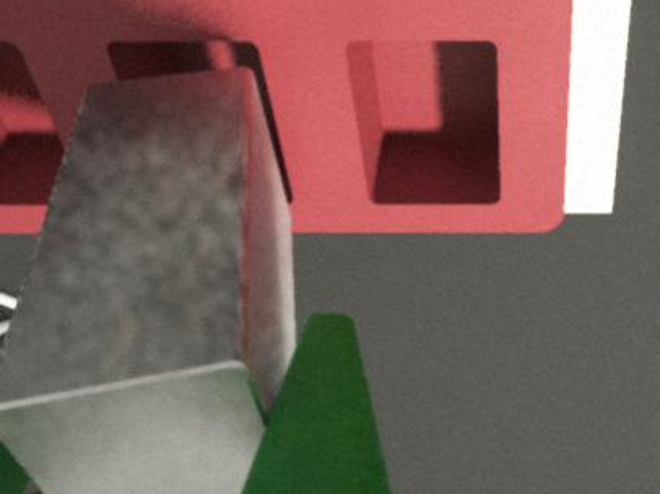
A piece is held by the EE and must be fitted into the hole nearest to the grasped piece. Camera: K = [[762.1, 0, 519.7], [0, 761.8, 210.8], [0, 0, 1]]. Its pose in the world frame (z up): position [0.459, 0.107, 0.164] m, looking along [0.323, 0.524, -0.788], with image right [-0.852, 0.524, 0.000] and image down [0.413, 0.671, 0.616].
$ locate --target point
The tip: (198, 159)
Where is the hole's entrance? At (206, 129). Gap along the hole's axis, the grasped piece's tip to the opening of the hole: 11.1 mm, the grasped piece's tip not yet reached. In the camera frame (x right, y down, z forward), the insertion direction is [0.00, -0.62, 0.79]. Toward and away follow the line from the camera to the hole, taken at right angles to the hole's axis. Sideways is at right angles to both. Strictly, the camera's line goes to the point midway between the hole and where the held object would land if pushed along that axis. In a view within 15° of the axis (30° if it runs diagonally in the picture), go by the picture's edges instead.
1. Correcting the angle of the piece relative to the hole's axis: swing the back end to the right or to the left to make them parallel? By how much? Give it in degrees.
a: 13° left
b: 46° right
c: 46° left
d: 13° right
a

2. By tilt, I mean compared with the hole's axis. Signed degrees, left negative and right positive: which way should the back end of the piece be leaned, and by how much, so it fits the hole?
-13°

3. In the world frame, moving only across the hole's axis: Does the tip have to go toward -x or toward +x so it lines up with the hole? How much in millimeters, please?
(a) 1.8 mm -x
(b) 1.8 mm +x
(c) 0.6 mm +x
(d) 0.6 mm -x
b

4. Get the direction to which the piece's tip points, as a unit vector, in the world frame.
[0.18, -0.18, -0.97]

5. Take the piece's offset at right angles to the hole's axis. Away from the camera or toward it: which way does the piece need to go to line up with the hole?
away

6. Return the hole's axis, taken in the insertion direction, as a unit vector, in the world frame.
[0.00, 0.00, -1.00]

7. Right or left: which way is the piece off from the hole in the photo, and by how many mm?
Right, 1.6 mm

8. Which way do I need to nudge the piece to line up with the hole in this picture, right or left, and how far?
Left, 1.6 mm

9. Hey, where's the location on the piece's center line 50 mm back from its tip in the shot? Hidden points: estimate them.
(176, 365)

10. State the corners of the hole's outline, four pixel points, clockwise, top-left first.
(103, 41), (256, 41), (294, 204), (163, 205)

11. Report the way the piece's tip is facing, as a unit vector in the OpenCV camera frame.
[-0.24, -0.64, 0.73]

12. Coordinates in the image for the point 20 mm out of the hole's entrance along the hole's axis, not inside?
(171, 187)

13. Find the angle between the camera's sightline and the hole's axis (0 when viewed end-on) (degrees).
38°

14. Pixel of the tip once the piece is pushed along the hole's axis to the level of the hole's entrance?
(216, 129)

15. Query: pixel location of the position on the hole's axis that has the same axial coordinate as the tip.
(187, 160)
